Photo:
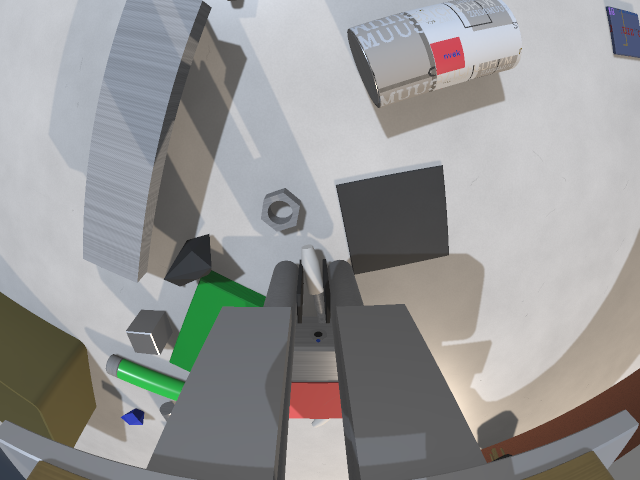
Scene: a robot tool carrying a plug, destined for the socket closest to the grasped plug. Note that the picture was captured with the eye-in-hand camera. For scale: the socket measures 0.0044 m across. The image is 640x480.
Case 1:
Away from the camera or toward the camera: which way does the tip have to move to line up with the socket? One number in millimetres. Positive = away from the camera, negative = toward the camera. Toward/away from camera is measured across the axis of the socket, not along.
0

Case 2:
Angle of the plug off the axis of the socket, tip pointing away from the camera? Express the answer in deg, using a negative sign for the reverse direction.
-4

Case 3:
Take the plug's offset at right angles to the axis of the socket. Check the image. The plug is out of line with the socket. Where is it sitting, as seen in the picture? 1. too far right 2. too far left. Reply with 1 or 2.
1

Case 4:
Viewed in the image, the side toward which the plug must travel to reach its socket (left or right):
Left

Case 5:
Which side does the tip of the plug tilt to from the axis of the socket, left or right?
right
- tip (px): [322, 322]
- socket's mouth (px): [318, 334]
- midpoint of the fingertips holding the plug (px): [313, 271]
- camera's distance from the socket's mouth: 16.5 cm
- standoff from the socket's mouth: 8 mm
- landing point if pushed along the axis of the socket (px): [322, 334]
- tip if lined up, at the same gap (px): [318, 322]
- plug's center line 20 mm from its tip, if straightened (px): [322, 287]
